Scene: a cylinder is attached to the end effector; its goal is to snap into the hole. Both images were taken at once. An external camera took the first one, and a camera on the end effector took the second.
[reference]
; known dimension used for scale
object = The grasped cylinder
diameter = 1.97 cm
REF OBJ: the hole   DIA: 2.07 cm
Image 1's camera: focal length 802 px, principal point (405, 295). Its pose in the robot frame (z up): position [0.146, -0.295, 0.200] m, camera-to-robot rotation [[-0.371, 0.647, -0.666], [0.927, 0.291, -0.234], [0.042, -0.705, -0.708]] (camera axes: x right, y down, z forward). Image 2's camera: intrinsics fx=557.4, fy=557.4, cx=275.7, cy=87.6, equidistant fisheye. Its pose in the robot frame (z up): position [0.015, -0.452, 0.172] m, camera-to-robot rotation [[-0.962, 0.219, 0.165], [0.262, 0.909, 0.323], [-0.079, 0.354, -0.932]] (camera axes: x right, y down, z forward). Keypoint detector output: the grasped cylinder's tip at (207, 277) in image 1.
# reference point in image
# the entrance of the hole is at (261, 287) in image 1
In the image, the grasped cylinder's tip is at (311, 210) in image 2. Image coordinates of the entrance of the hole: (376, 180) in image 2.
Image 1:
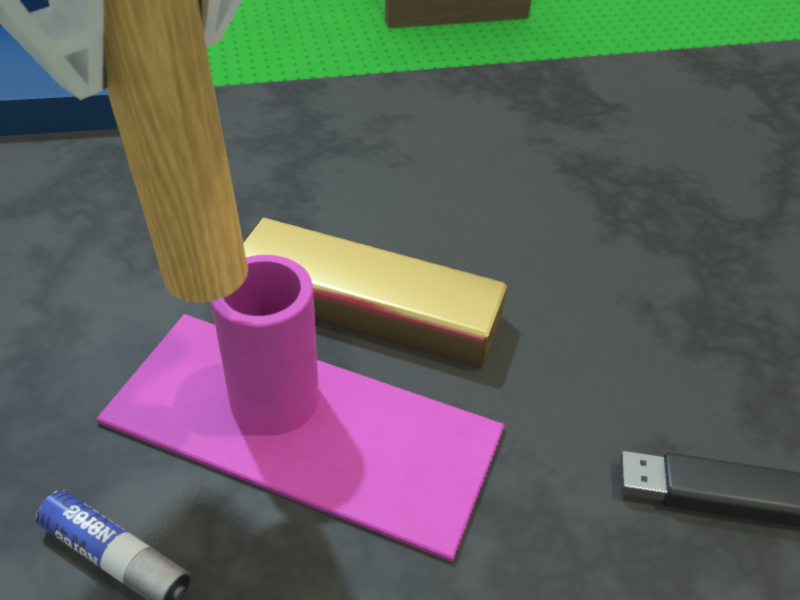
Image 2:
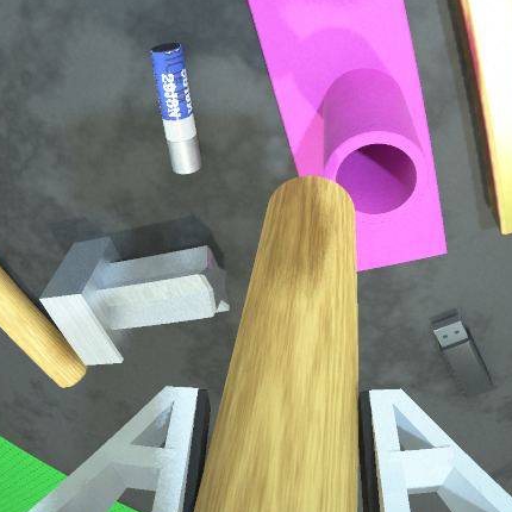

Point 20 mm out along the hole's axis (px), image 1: (254, 229)
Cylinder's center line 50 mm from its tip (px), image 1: (162, 92)
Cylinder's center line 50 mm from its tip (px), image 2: (293, 379)
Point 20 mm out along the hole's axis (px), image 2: (383, 225)
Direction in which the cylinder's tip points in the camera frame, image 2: [0.11, -0.33, 0.94]
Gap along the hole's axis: 16 mm
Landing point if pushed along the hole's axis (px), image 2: (312, 176)
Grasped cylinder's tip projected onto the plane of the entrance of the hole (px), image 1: (215, 321)
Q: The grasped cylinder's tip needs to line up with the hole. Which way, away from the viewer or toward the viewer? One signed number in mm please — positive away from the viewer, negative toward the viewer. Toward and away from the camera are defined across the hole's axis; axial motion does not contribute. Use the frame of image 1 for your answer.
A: 10
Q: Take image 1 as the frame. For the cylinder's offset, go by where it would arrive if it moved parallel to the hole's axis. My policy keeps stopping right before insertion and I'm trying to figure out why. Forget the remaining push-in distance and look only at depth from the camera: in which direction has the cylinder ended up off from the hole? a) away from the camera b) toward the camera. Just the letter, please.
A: b
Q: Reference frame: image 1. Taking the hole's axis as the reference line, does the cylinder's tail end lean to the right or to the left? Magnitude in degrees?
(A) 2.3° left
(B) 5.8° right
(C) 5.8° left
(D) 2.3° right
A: A
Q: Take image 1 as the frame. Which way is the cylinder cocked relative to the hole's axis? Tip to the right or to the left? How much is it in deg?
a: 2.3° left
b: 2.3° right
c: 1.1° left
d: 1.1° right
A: b
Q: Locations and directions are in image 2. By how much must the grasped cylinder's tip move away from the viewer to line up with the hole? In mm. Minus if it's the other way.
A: 2
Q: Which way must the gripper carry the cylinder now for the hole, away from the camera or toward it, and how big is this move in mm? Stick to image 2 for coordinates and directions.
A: Away from the camera, 2 mm.
